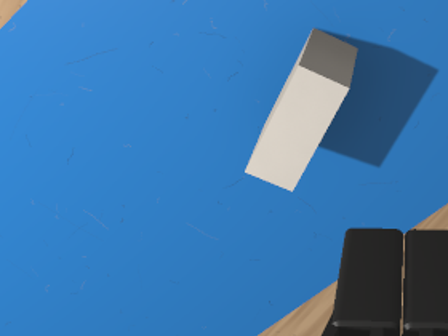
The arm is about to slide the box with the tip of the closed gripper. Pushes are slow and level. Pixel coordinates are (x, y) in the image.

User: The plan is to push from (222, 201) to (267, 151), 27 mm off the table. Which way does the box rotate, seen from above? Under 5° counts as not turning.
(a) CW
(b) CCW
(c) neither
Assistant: c
